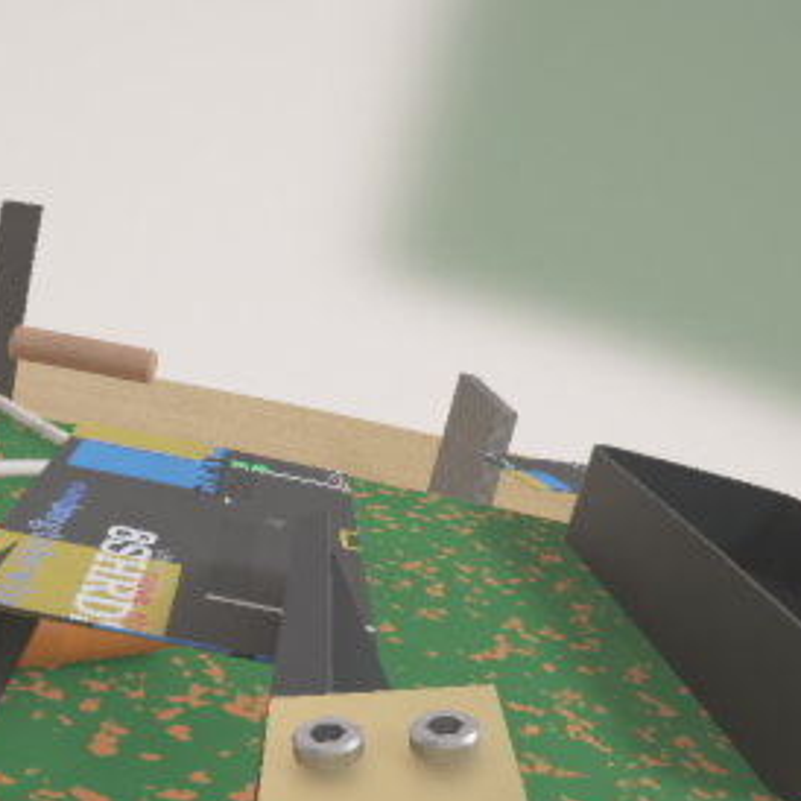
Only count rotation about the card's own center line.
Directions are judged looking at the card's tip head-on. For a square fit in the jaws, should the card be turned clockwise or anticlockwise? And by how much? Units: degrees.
17° clockwise
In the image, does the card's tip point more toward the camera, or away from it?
Away
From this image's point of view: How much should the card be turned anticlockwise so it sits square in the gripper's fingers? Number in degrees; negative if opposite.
17
